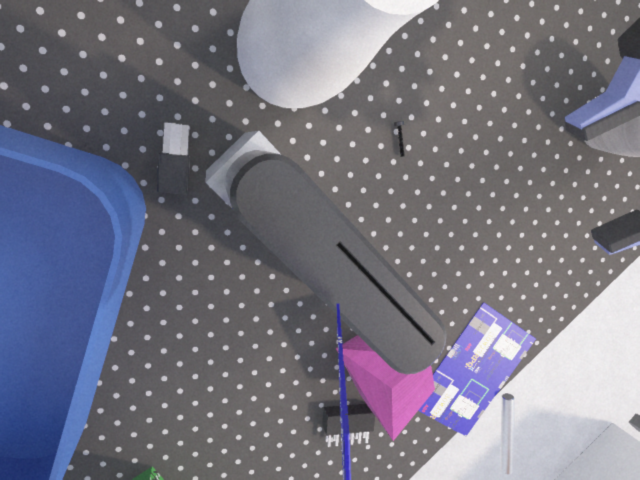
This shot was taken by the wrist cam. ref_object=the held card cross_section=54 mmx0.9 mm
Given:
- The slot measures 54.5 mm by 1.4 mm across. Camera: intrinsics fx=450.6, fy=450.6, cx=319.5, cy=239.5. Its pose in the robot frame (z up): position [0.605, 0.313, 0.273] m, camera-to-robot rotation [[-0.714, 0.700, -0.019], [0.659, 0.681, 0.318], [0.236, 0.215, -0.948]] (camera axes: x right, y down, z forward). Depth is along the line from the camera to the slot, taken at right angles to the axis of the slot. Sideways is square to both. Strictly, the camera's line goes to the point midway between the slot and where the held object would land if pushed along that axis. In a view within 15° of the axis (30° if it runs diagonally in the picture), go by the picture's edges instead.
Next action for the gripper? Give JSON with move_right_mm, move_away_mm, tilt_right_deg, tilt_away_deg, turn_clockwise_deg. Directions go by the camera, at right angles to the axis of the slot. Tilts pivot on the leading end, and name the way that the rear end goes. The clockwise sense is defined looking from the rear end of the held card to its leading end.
{"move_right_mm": 31.2, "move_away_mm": -9.3, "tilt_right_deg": 7, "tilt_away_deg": 16, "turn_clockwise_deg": -41}

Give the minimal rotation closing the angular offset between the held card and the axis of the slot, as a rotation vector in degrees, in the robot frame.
[-17, -5, 0]

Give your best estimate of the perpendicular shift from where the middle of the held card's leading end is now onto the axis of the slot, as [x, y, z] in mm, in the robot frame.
[-32.0, -5.6, 0.0]

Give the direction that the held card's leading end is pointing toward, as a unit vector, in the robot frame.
[-0.09, 0.28, -0.95]
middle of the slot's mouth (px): (388, 296)
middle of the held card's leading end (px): (340, 382)
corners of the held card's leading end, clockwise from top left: (336, 307), (339, 307), (344, 456), (341, 456)
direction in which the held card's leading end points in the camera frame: [0.03, -0.07, 1.00]
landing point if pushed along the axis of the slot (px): (333, 369)
